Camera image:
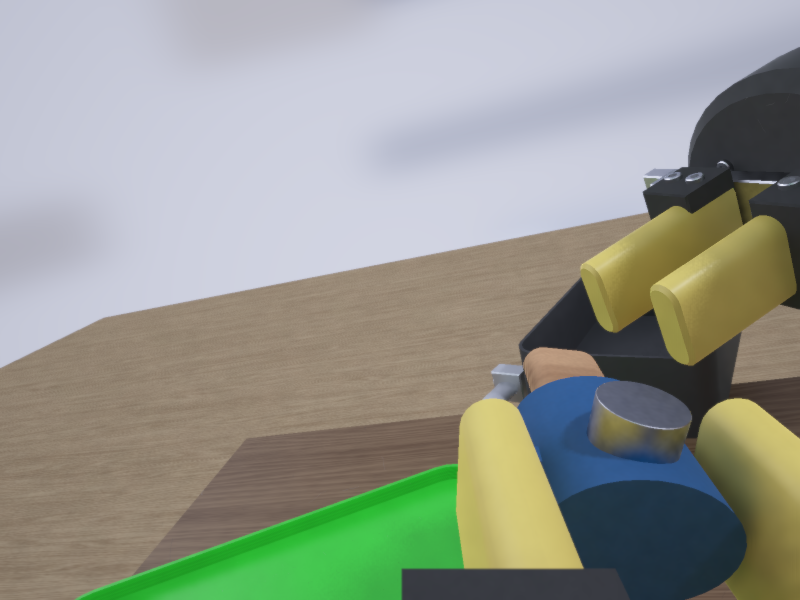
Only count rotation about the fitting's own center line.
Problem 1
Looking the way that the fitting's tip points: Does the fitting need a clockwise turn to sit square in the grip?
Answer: No
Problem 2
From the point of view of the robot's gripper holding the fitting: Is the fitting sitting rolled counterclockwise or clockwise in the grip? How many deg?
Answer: 5 degrees clockwise
